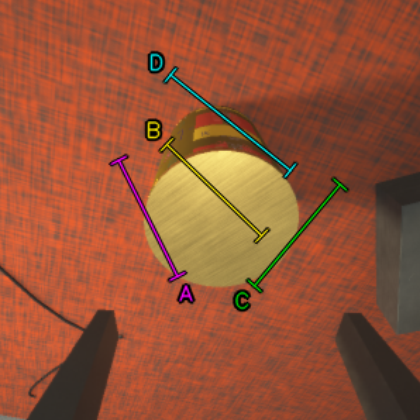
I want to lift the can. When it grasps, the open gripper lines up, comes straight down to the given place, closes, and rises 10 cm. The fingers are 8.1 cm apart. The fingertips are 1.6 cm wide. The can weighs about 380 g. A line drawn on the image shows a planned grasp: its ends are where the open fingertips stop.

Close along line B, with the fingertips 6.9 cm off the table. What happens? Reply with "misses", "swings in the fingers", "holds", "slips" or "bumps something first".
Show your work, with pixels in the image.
Open fingertips: [166, 144] and [261, 235]
Way in: clear.
The fingers overlap it by 4.1 cm from their tips.
Width at the pads: 7.3 cm
Once gripped, the pads press on it head-on.
Weight: about 380 g
Center of mass: [216, 184], 0.2 cm horizontally from the middle of where it's gripped
The pads can hold that.
Answer: holds
